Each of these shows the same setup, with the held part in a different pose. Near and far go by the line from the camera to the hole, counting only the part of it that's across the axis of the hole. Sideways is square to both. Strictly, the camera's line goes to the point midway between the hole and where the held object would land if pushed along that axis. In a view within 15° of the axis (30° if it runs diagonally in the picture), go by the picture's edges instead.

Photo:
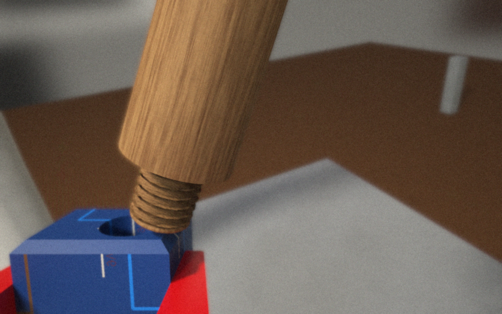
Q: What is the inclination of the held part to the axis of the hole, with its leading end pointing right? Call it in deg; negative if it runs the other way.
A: -16
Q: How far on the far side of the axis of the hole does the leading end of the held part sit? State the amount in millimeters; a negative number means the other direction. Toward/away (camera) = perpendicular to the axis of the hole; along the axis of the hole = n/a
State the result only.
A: -6
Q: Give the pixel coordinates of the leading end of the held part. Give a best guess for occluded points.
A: (160, 216)
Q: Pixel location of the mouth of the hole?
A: (133, 224)

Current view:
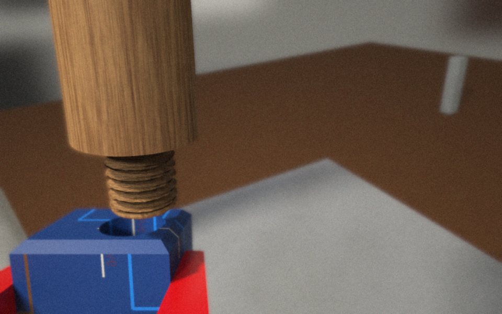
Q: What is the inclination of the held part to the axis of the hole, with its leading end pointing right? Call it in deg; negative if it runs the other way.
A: 3
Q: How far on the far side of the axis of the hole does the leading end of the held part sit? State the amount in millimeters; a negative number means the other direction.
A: -9
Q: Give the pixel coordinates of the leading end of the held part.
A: (145, 203)
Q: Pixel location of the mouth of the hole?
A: (133, 224)

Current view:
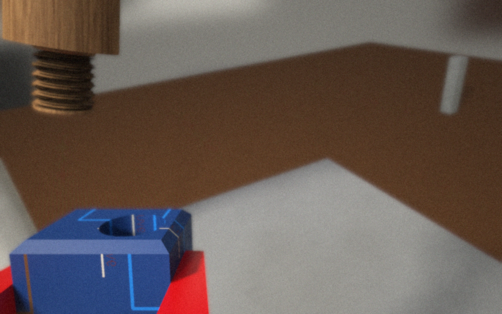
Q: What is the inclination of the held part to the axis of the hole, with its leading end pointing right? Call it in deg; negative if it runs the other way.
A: -5
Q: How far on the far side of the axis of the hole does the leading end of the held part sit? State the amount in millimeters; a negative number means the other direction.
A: 19
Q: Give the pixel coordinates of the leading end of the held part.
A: (64, 109)
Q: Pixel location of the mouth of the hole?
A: (133, 224)

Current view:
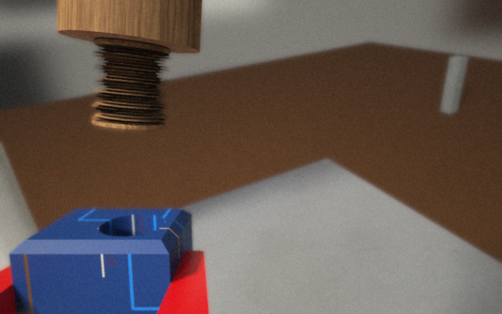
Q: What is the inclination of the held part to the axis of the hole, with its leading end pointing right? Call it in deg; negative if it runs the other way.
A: -5
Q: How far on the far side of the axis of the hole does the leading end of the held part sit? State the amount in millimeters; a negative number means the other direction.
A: -14
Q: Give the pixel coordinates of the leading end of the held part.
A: (130, 126)
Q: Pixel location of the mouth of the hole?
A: (133, 224)

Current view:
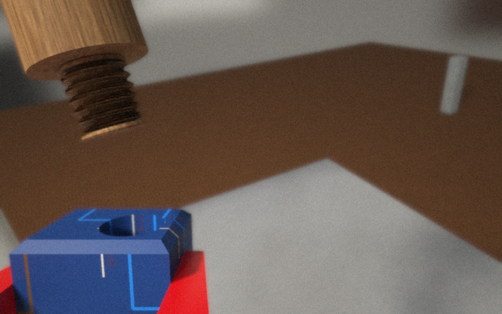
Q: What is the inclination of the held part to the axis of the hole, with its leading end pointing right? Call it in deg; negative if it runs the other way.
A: 15
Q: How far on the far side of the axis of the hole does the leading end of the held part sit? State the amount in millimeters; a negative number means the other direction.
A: -3
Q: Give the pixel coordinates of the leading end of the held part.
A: (115, 132)
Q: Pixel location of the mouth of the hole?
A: (133, 224)

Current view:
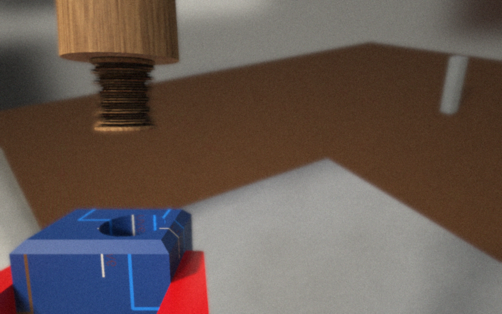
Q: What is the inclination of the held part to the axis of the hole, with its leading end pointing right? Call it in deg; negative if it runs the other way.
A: 0
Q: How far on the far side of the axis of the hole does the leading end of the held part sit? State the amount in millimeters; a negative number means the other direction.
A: 0
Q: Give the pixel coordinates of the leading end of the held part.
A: (127, 130)
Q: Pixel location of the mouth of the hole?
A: (133, 224)

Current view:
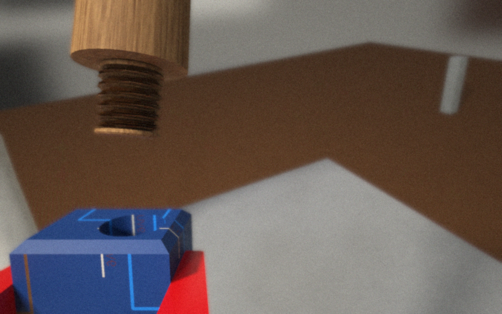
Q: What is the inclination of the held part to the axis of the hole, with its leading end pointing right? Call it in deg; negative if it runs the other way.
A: -7
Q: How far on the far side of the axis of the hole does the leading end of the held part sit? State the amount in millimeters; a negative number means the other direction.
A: -3
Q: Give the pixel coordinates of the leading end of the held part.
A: (128, 136)
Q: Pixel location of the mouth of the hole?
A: (133, 224)

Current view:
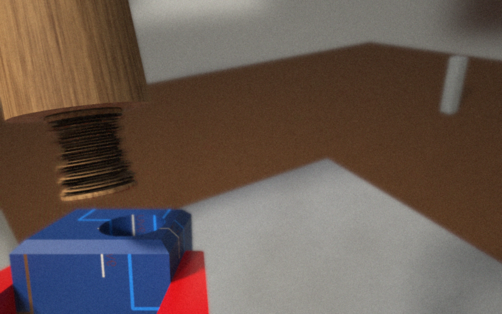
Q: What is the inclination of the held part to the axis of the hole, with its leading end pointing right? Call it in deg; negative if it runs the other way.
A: 7
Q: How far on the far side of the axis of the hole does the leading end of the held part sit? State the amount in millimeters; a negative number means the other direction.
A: -15
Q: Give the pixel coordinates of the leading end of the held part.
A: (101, 192)
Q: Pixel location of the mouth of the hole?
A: (133, 224)
